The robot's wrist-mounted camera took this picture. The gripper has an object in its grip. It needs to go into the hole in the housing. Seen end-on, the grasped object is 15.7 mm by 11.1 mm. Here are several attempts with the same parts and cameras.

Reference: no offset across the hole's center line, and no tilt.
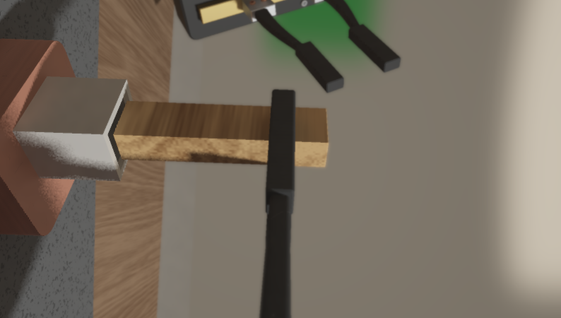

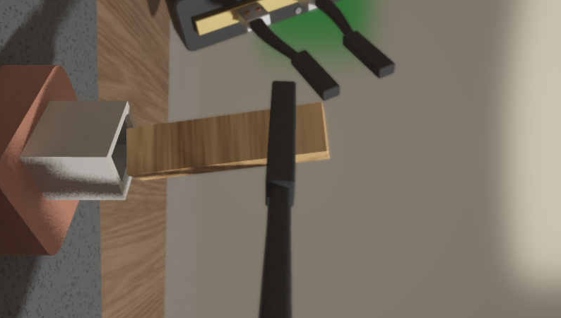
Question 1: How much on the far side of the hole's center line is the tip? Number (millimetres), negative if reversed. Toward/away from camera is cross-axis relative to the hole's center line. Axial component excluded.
3.2
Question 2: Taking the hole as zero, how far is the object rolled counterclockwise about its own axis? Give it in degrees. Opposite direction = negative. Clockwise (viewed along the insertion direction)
30
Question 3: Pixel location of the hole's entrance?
[126, 150]
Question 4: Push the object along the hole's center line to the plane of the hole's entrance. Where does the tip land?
[129, 155]

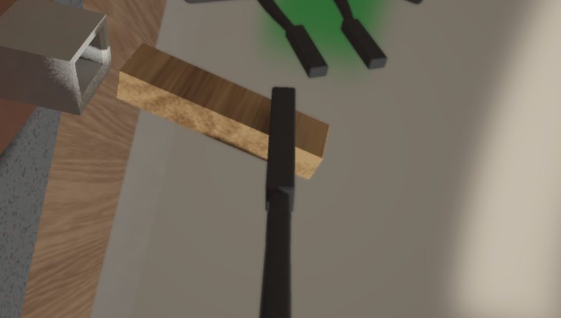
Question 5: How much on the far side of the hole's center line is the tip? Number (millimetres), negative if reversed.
-1.9
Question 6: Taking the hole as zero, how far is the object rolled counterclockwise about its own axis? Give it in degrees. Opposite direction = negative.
-1
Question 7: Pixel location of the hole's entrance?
[93, 64]
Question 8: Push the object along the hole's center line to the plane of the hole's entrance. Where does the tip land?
[91, 61]

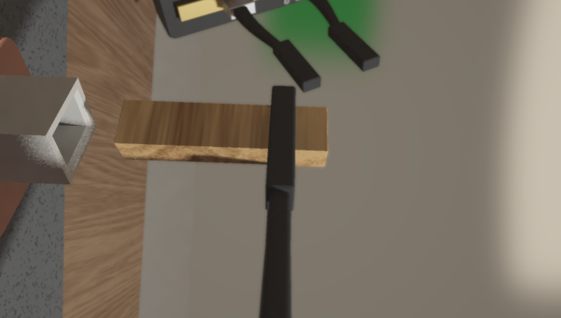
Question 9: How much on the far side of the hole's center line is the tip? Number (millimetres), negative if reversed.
6.7
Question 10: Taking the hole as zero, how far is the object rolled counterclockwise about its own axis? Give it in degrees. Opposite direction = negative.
16
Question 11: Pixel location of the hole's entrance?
[74, 130]
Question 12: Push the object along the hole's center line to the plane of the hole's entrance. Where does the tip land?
[83, 128]

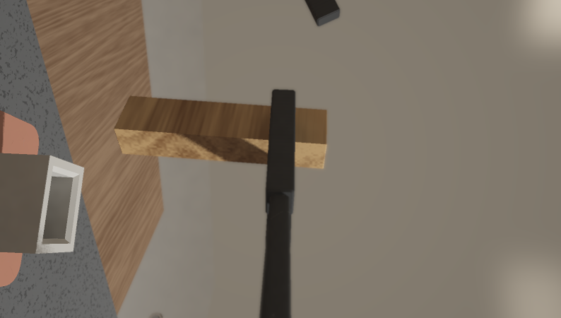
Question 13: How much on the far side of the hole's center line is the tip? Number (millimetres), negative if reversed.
18.2
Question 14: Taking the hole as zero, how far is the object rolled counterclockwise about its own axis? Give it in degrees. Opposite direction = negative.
-32
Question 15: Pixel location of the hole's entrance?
[62, 206]
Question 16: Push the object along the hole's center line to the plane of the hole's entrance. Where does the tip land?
[95, 123]

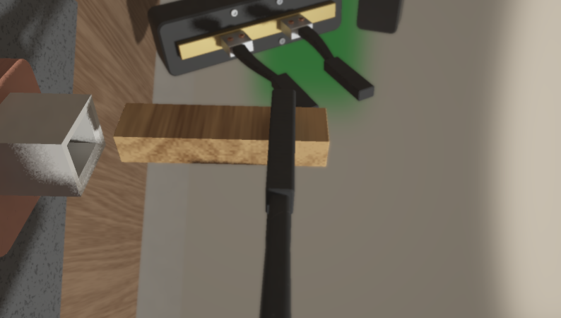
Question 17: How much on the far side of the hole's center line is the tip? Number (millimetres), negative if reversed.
1.9
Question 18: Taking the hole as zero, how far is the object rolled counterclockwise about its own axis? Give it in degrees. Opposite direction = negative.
6
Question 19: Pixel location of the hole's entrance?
[86, 144]
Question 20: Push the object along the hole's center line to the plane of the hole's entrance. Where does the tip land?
[88, 131]
